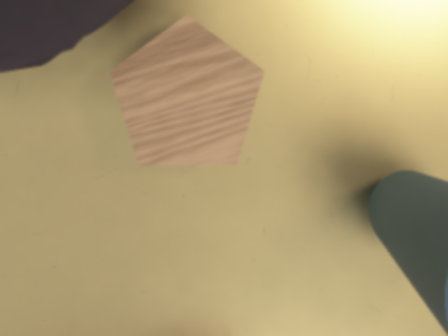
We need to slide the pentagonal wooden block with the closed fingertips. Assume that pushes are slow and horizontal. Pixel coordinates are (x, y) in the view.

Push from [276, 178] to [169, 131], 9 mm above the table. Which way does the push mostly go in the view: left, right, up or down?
left

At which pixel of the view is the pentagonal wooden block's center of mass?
[186, 93]

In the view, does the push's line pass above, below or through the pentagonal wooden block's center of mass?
Below it

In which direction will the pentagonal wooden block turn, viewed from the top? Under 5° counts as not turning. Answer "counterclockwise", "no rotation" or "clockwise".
clockwise
